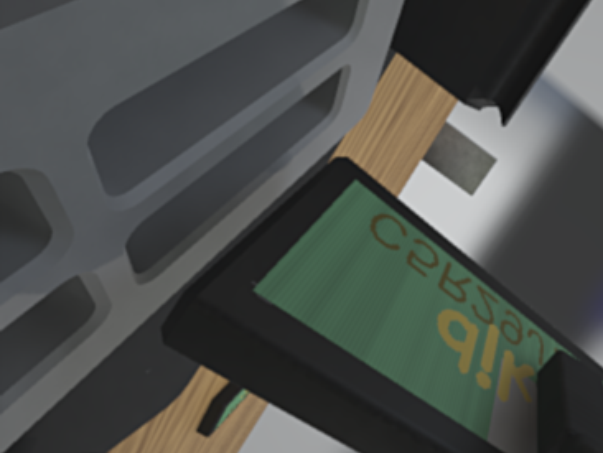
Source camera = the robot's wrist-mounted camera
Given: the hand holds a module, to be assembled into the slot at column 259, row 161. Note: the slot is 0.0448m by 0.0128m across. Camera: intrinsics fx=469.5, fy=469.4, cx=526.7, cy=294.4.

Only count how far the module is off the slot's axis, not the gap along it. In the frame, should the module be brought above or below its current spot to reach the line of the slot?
Above
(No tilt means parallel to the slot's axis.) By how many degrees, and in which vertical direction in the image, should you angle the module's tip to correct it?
4° down
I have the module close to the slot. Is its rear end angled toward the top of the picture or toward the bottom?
Bottom
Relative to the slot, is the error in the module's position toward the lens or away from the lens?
Toward the lens
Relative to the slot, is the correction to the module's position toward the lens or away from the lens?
Away from the lens
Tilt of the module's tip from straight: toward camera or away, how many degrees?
Toward, 10°
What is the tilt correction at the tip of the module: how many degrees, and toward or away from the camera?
10° away from the camera
